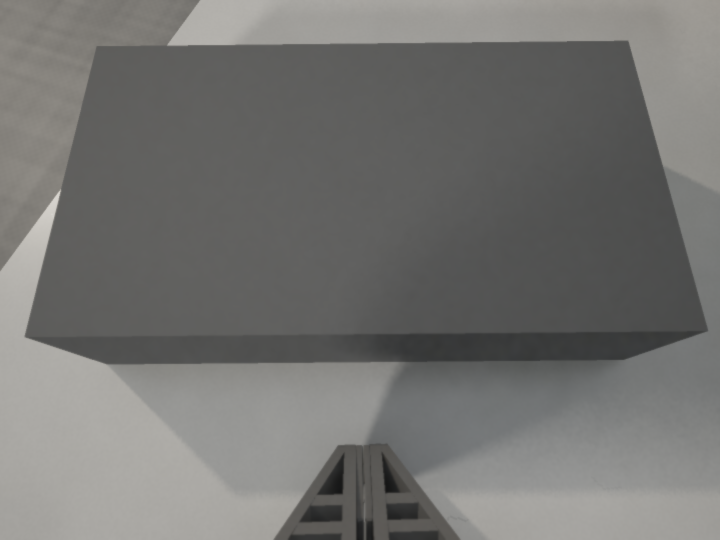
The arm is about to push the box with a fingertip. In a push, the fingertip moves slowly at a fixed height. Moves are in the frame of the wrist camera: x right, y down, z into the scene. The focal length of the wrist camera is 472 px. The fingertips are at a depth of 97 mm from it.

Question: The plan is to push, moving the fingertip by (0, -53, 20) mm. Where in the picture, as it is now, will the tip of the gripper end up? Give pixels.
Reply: (363, 224)

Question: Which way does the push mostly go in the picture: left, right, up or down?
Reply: up

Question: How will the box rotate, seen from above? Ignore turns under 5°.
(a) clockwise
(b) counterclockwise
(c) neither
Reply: c
